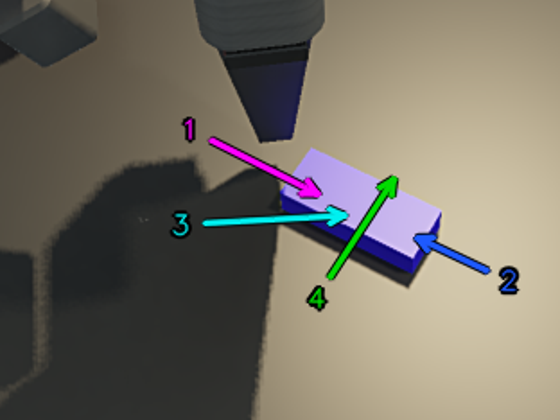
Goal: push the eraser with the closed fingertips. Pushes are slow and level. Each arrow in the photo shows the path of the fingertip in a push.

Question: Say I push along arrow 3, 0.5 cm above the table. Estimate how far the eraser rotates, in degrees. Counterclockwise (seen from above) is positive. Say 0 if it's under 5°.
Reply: -12
